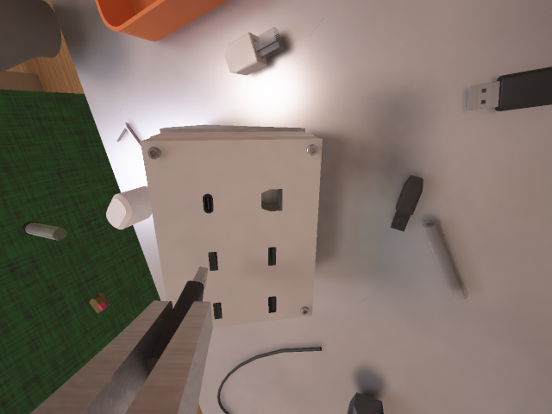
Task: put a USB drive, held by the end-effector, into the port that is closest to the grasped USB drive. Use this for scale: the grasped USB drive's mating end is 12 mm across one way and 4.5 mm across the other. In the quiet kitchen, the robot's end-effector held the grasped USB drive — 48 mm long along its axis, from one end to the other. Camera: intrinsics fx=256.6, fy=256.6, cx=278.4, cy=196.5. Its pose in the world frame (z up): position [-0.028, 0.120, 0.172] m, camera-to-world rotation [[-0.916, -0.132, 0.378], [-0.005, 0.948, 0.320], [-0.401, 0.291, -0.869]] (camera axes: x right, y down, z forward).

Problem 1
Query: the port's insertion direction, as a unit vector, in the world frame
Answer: [0.55, 0.00, -0.84]
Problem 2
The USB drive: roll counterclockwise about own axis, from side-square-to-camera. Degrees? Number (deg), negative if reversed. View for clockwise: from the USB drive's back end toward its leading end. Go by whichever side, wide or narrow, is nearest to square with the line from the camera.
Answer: +14
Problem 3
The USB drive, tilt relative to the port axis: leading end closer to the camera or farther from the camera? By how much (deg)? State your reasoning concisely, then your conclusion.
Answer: Leading end at [202, 275]
20 mm back along its center line: [188, 307]
If it were straight, that would be at [197, 303]
The difference has a component of 5.5 px farther from the camera
At about 1.86 px/mm, that's 5.5 / 1.86 = 3.0 mm
Its back end leans asin(3.0 / 20) = 9° that way, so its leading end points closer to the camera
Answer: Closer, 9°
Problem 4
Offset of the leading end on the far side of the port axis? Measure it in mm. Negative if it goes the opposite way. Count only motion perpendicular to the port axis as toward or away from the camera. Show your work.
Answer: Leading end at [202, 275], port at [213, 261]
Gap along the axis ≈ 12.7 mm
Pushed straight in, it lands at [205, 262]
Its miss has a component of 1.6 px farther from the camera
Scale that way ≈ 1.55 px/mm
Offset = 1.6 / 1.55 = 1.0 mm
Answer: +1.0
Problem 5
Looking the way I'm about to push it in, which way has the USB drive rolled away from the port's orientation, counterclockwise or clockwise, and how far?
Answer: Clockwise, 11°.
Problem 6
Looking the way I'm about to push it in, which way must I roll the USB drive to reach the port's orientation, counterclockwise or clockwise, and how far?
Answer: Counterclockwise, 11°.
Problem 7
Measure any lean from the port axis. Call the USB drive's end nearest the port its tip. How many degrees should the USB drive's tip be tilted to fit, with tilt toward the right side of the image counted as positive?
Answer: -11°
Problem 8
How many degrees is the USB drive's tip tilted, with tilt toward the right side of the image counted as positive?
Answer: 11°
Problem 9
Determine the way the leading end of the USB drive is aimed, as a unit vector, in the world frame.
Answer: [0.35, -0.10, -0.93]
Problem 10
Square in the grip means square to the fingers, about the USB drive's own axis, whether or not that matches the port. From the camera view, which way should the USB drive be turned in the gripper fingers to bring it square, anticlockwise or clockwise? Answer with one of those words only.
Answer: anticlockwise
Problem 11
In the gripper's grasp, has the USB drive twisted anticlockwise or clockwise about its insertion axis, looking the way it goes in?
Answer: Clockwise
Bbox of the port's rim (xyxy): [208, 251, 218, 271]
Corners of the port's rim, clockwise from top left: [208, 252], [216, 251], [218, 270], [209, 271]
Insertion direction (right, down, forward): [-0.16, -0.32, 0.93]
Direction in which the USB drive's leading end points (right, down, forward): [0.05, -0.42, 0.91]
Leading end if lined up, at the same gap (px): [211, 274]
